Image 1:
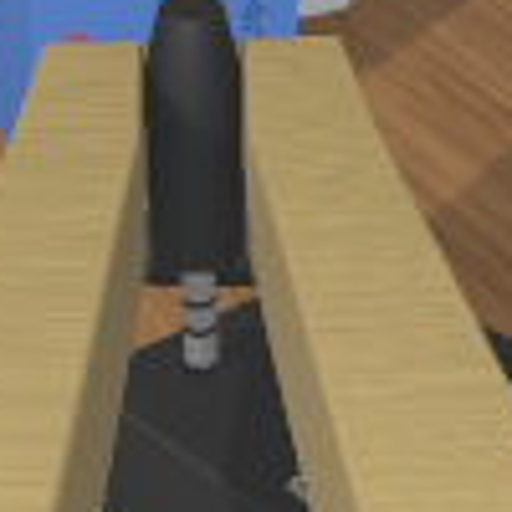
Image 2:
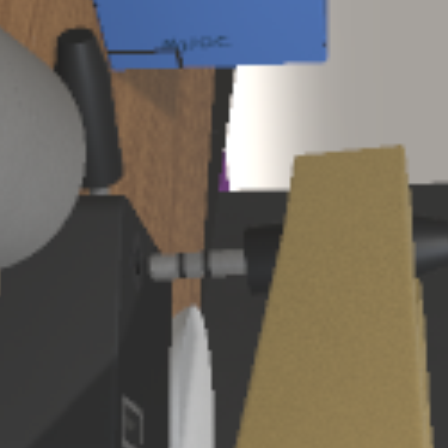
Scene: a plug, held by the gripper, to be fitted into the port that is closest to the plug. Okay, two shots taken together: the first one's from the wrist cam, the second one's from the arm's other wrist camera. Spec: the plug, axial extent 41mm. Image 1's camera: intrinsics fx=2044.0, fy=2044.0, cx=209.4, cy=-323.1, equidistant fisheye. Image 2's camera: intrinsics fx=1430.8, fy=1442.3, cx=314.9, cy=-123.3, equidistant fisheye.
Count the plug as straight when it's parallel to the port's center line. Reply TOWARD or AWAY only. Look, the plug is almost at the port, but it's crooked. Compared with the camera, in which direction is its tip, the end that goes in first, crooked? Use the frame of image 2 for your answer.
AWAY
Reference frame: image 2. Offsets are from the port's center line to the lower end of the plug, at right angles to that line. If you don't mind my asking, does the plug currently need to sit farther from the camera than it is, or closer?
farther
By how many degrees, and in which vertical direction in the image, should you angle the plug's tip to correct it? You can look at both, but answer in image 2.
3° up
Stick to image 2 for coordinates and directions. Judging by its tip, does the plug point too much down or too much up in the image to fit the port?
down
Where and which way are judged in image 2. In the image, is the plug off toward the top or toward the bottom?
Bottom
